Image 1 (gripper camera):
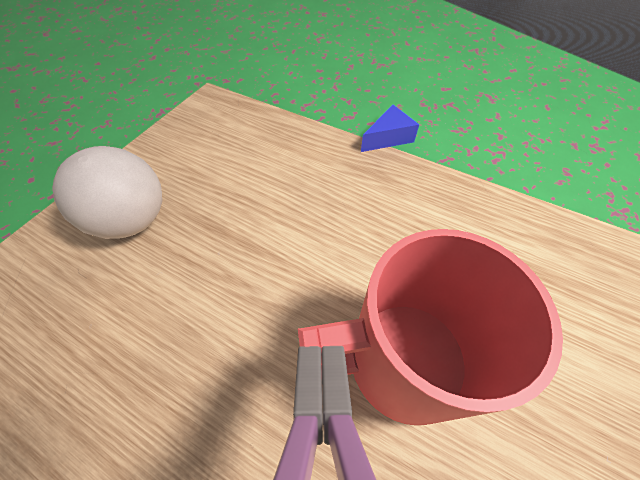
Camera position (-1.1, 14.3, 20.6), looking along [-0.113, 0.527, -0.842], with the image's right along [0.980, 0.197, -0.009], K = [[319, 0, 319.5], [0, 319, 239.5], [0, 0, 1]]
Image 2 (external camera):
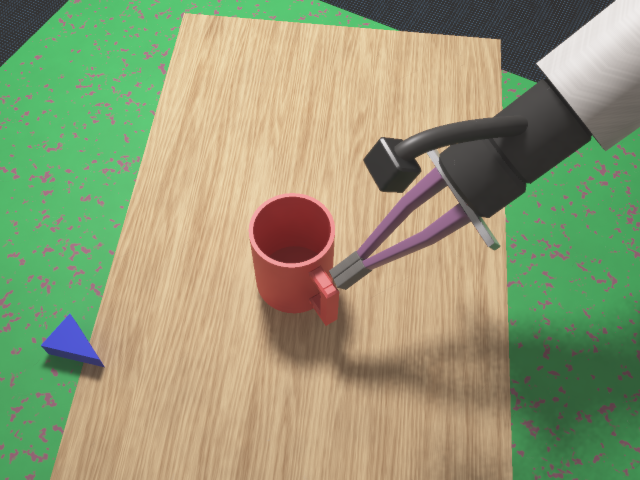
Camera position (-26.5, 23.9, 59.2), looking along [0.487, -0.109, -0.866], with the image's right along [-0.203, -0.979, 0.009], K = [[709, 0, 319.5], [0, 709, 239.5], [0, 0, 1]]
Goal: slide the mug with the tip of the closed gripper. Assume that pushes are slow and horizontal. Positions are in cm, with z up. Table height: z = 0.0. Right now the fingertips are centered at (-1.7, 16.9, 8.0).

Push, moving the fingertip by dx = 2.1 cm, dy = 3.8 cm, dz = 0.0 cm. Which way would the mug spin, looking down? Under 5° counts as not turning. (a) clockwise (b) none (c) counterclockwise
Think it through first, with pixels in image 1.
The push goes from (321, 360) to (385, 280).
In image 1, it goes mostly up.
The center of mass is at (413, 343). Projected to the push's height, it's at (437, 317).
The push's line passes left of the center of mass.
Pushing up, left of the center of mass, turns it clockwise.
Answer: a

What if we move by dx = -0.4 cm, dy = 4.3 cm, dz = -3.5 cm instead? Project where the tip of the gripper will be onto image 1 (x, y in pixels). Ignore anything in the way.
(330, 292)

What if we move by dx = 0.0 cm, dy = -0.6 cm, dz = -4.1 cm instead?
(319, 391)

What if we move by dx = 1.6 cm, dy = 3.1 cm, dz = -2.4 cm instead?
(366, 312)

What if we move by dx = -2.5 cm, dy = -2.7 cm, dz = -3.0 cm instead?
(250, 428)

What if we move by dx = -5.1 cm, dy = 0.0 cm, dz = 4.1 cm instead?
(147, 293)

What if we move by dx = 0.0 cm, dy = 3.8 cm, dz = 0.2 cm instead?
(338, 269)

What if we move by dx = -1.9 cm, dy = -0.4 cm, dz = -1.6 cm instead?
(276, 369)

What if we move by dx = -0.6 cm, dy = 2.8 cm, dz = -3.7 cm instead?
(321, 317)
